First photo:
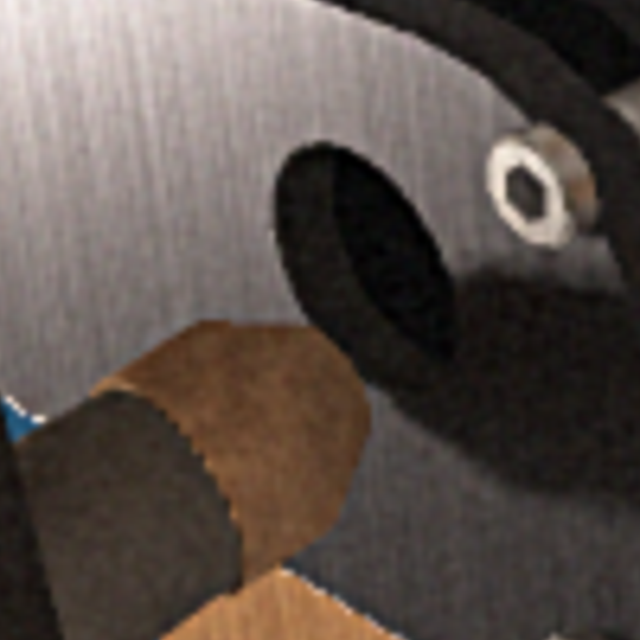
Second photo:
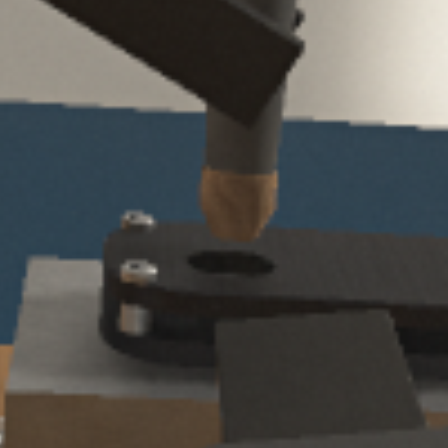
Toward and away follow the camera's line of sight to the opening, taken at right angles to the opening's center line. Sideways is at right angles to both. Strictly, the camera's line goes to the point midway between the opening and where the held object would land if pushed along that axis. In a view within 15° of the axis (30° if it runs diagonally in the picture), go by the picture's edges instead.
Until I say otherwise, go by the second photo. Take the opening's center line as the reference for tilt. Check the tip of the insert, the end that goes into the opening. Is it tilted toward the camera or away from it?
Toward the camera
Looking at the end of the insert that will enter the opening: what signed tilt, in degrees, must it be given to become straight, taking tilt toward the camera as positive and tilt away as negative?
-7°
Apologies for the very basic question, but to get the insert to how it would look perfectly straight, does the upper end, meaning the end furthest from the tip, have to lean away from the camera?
No
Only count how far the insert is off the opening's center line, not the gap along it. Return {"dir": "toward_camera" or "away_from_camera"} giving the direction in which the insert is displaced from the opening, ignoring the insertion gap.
{"dir": "away_from_camera"}
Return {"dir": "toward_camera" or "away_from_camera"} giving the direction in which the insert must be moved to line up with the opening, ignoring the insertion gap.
{"dir": "toward_camera"}
